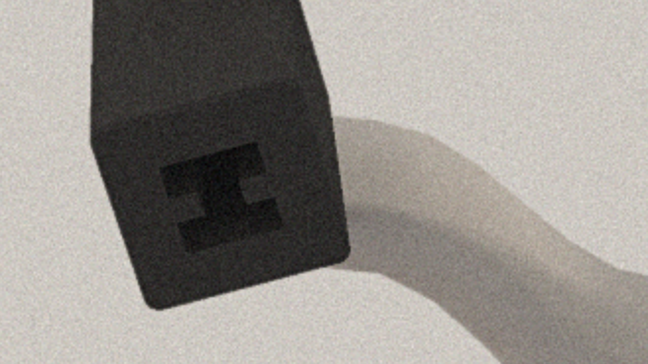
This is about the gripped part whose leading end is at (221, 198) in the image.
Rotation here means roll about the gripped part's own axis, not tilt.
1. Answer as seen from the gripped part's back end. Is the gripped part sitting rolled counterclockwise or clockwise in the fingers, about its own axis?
Clockwise
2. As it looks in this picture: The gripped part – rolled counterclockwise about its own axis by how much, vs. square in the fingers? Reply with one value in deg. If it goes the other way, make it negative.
+24
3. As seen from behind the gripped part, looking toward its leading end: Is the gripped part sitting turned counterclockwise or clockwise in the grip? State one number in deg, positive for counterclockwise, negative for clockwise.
-24
